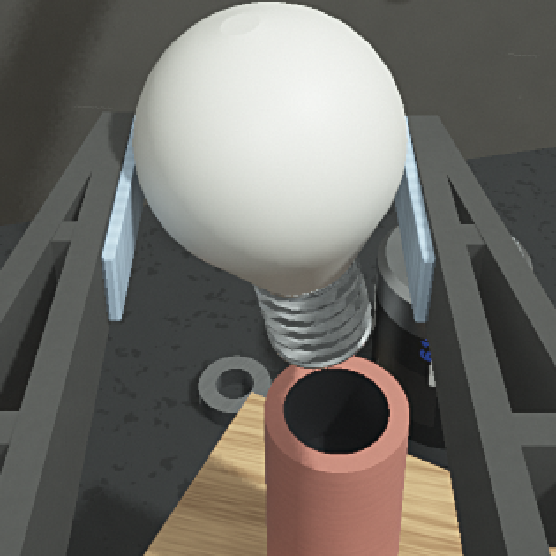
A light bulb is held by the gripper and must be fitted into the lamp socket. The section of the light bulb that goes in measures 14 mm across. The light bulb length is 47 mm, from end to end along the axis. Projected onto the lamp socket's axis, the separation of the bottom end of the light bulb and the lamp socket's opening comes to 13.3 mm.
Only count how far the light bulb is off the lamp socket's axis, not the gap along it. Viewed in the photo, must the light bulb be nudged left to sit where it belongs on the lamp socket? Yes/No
No
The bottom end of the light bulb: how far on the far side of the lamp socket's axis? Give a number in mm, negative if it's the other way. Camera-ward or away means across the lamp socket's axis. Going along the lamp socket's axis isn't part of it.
1.5
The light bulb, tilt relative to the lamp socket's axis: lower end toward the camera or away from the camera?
away
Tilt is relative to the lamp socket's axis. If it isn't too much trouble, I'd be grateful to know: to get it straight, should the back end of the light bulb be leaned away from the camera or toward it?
Away
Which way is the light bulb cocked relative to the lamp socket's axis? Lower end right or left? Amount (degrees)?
right, 11°
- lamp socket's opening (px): (336,409)
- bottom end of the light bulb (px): (321,328)
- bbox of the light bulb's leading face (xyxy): [271, 289, 371, 371]
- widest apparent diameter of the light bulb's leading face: 102 px
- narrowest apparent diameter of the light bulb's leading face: 79 px
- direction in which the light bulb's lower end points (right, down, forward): [0.20, 0.84, 0.51]
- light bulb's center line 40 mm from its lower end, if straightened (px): (326,62)
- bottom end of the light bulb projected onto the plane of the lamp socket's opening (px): (320,399)
